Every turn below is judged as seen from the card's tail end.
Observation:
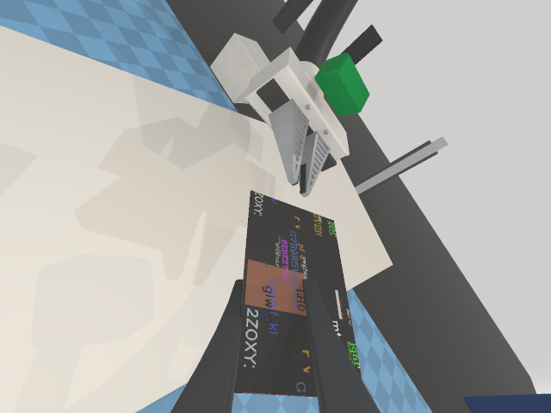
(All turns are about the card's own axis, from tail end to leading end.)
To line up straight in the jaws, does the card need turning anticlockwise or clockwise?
Anticlockwise
